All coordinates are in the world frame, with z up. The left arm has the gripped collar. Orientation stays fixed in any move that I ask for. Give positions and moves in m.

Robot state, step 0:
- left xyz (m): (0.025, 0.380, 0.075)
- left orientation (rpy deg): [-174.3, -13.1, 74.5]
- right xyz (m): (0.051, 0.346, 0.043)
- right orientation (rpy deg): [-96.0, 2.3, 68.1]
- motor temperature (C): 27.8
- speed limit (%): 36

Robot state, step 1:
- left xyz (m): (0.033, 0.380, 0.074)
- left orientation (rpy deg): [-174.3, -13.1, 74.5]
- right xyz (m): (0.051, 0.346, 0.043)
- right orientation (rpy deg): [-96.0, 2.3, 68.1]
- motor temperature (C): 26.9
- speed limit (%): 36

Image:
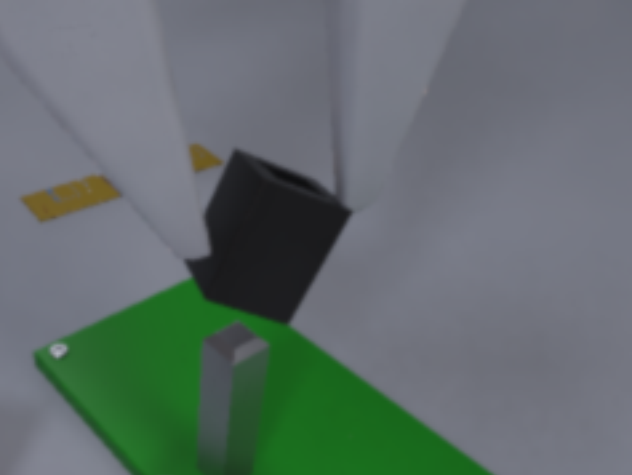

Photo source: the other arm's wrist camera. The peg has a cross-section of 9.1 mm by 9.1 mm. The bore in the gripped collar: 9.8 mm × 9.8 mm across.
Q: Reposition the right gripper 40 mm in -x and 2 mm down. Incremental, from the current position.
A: (-0.040, 0.000, -0.002)
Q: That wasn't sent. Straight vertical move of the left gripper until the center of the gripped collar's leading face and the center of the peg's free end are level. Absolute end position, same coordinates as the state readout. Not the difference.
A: (0.033, 0.380, 0.063)
